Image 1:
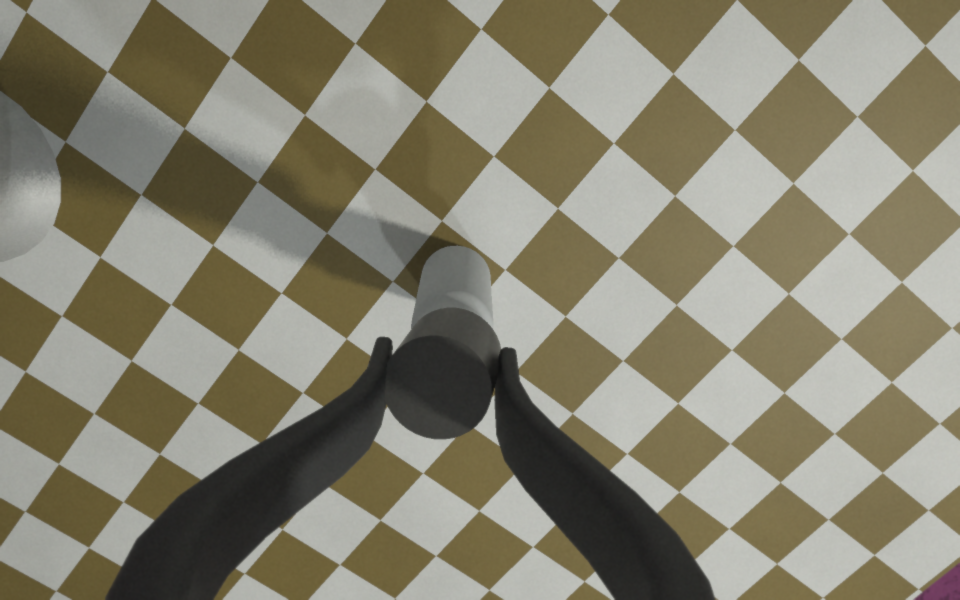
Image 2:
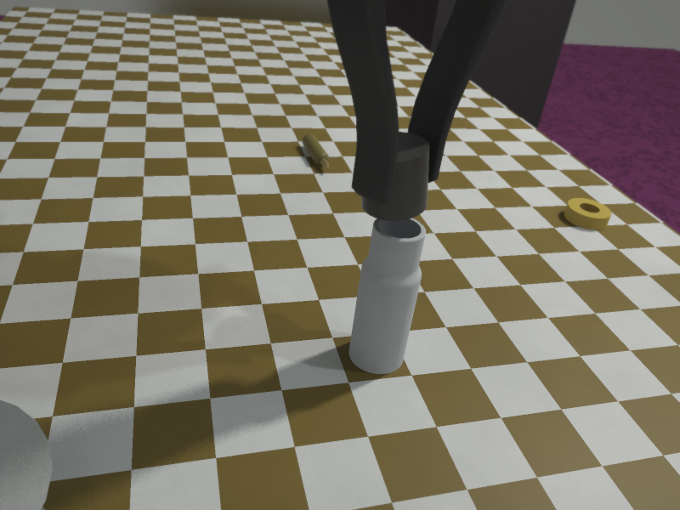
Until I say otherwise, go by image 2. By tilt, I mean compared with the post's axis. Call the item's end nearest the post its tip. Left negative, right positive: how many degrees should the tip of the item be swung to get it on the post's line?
-8°

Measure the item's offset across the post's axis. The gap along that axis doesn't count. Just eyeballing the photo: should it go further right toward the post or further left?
It should go further right.

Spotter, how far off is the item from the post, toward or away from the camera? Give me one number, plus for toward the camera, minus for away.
-3 mm

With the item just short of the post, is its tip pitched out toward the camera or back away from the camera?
Back away from the camera

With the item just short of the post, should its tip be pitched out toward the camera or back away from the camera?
Out toward the camera

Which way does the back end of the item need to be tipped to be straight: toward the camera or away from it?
The back end needs to be tipped away from the camera.
